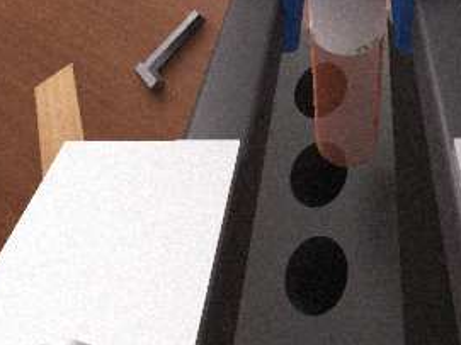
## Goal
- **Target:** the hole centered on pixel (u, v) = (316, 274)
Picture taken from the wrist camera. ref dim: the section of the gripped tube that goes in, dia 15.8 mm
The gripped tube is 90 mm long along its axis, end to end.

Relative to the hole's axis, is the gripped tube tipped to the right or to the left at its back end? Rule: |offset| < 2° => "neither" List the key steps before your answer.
Leading end at (347, 139)
30 mm back along its center line: (347, 66)
If it were straight, that would be at (296, 91)
The difference has a component of 46.2 px to the right
At about 4.14 px/mm, that's 46.2 / 4.14 = 11.2 mm
Its back end leans asin(11.2 / 30) = 22° that way, so its leading end points to the left
Final answer: Right

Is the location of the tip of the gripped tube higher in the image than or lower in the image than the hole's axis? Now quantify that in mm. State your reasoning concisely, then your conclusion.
Leading end at (347, 139), hole at (316, 274)
Gap along the axis ≈ 12.1 mm
Pushed straight in, it lands at (364, 154)
Its miss has a component of 114.1 px toward the top of the picture
Scale that way ≈ 4.24 px/mm
Offset = 114.1 / 4.24 = 26.9 mm
Final answer: 26.9 mm higher

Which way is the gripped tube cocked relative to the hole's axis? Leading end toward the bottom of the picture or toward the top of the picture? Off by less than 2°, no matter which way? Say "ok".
Down

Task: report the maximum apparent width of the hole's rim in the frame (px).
81

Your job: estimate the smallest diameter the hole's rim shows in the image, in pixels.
62

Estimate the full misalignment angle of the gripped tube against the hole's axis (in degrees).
24
